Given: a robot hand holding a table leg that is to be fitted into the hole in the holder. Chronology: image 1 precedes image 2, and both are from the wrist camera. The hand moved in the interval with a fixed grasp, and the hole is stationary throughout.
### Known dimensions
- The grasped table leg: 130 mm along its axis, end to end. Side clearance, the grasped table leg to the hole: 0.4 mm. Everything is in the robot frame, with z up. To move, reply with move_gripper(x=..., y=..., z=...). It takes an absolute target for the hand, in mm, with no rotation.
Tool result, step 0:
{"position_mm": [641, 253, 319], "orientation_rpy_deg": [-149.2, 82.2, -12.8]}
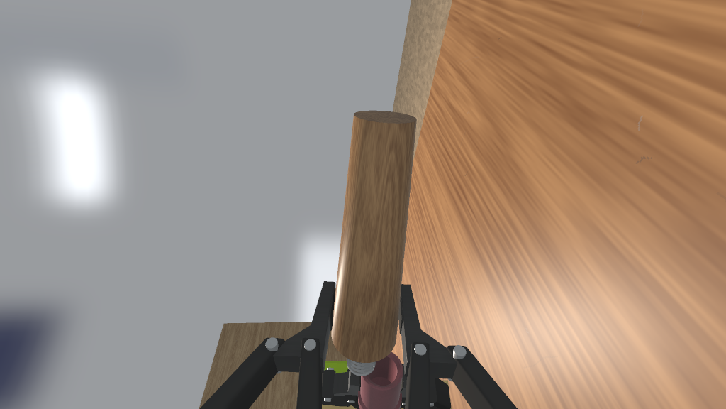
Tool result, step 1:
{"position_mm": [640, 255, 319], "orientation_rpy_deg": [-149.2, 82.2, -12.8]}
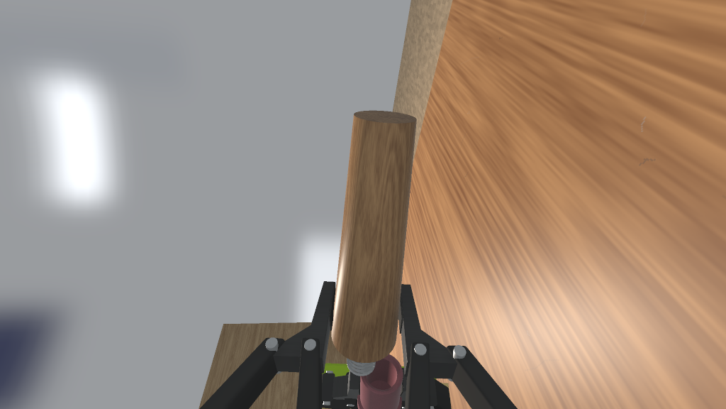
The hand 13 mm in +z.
move_gripper(x=640, y=255, z=332)
